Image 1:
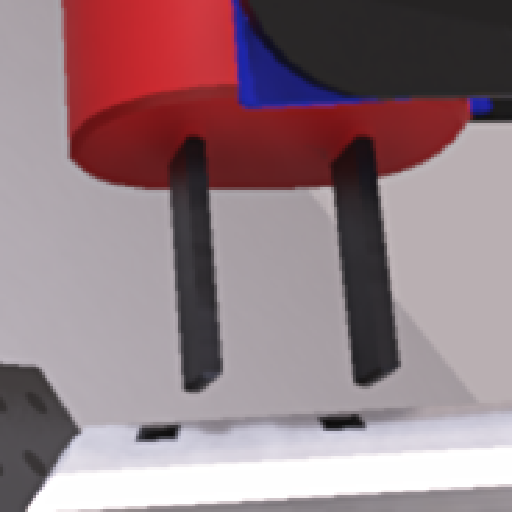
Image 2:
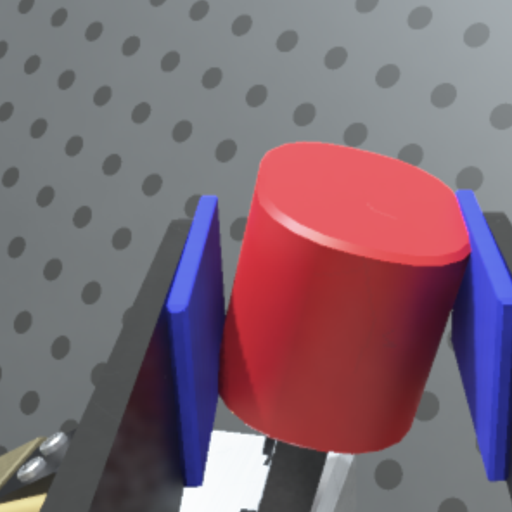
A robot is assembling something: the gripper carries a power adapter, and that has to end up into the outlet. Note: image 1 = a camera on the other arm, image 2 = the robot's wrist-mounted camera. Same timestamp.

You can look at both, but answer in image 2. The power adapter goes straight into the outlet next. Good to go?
No. Tilt the power adapter's tail end 15° to the left and 4° further from the camera, pivoting on its leading end. Turn it 14° clockwise, as seen from its tail end. Shift the power adapter 0.33 cm further from the camera. Then slide it straight in.
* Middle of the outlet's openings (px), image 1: (250, 428)
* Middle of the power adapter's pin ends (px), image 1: (290, 383)
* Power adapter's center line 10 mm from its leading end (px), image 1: (277, 242)
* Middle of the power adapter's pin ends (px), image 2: (282, 487)
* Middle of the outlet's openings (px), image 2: (279, 489)
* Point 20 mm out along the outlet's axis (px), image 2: (273, 358)
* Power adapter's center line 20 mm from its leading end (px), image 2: (318, 359)
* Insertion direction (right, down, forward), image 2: [0.03, 0.91, 0.41]
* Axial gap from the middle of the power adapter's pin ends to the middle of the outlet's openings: 0.27 cm
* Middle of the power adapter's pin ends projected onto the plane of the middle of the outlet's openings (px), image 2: (283, 504)
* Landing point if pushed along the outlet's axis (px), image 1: (293, 422)
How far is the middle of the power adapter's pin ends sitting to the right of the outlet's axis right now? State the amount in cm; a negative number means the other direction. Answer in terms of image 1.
0.30
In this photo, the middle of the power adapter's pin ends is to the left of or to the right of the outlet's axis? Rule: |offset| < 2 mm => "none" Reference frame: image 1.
Right
